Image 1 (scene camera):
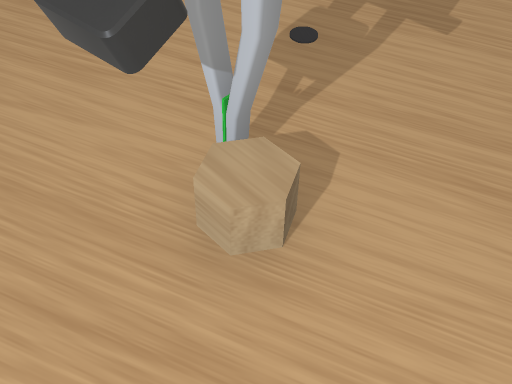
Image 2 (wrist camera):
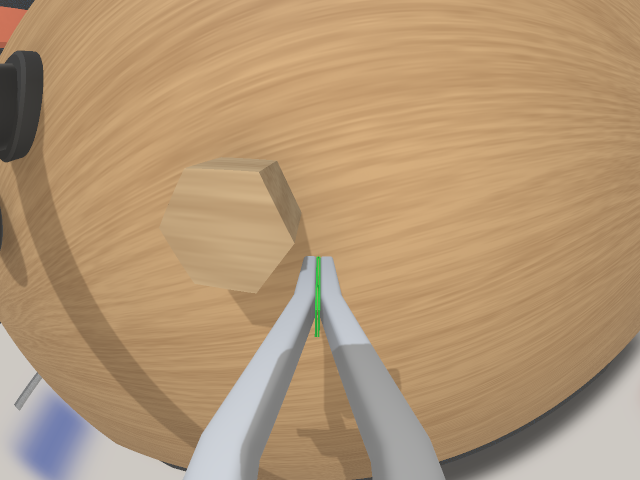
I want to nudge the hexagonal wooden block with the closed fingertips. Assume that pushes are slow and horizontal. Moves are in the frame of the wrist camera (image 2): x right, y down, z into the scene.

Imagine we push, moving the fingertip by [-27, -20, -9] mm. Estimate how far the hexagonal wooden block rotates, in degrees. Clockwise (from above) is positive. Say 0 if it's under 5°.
0
